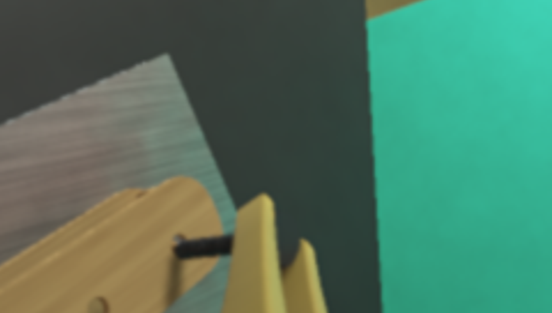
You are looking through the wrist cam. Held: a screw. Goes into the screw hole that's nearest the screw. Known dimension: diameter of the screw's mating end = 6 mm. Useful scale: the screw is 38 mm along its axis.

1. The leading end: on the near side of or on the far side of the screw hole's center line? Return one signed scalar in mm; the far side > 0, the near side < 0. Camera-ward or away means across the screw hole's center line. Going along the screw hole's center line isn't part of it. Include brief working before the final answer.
Leading end at (181, 250), screw hole at (180, 245)
Gap along the axis ≈ 1.6 mm
Pushed straight in, it lands at (177, 250)
Its miss has a component of 2.7 px to the near side
Scale that way ≈ 2.54 px/mm
Offset = 2.7 / 2.54 = 1.1 mm
Final answer: -1.1
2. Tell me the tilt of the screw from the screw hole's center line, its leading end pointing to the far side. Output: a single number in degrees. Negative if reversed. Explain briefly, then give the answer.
Leading end at (181, 250)
30 mm back along its center line: (260, 241)
If it were straight, that would be at (258, 237)
The difference has a component of 2.0 px to the far side
At about 2.47 px/mm, that's 2.0 / 2.47 = 0.8 mm
Its rear end leans asin(0.8 / 30) = 2° that way, so its leading end points to the near side
Final answer: -2
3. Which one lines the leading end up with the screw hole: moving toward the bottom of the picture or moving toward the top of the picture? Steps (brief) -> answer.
Leading end at (181, 250), screw hole at (180, 245)
Gap along the axis ≈ 1.6 mm
Pushed straight in, it lands at (177, 250)
Its miss has a component of 4.5 px toward the bottom of the picture
Scale that way ≈ 3.5 px/mm
Offset = 4.5 / 3.5 = 1.3 mm
Final answer: up
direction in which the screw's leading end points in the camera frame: [-0.78, 0.23, 0.58]
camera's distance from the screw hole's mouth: 21.6 cm
